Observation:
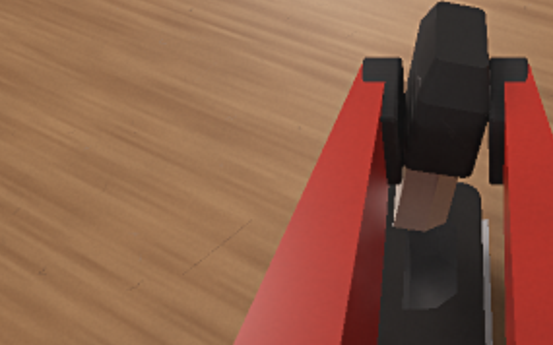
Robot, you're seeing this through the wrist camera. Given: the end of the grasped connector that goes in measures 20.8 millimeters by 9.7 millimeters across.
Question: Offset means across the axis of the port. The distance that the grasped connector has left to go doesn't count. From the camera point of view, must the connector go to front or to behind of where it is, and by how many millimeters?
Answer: To front, 8.4 mm

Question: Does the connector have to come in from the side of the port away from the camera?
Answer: Yes

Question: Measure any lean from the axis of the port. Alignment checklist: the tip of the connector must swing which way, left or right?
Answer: right

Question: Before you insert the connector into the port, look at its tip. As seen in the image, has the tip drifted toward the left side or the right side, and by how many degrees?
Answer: The left side, 14.1 degrees

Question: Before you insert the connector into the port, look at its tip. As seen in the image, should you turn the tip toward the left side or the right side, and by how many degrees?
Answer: The right side, 14.1 degrees

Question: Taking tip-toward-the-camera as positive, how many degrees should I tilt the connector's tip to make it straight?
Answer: -11.5 degrees

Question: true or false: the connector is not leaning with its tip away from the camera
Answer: true

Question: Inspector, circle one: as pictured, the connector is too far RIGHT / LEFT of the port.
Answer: Left

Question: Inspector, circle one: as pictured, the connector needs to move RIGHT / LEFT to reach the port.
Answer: Right

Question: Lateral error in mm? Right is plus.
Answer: -1.0 mm
